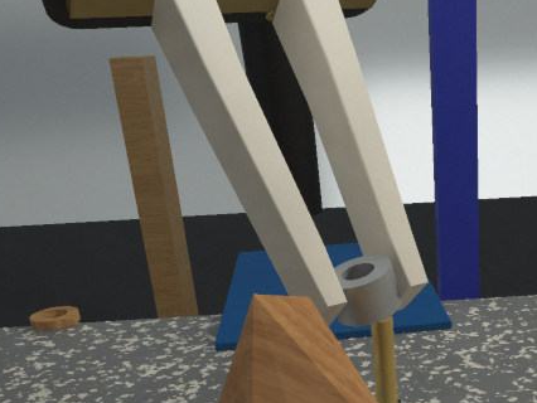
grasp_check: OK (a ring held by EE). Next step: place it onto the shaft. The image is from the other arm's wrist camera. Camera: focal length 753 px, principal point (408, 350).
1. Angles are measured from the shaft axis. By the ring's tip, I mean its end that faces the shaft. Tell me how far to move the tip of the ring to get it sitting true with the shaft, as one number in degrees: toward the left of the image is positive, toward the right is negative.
12°
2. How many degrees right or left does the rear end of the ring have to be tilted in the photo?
12° right.
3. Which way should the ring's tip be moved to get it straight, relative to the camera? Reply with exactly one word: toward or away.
toward
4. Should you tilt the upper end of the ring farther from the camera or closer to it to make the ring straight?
farther
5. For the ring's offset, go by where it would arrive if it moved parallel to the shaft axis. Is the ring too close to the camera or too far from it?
Too close
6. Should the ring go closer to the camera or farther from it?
Farther
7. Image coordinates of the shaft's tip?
(381, 318)
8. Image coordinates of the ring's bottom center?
(369, 309)
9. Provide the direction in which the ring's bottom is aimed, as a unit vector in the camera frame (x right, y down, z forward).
[0.25, 0.83, 0.51]
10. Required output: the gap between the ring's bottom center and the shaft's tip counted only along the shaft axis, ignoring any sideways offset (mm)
7
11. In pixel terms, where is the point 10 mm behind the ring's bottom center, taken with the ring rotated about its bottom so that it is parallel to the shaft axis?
(367, 278)
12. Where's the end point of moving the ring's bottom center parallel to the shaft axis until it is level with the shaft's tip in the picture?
(371, 328)
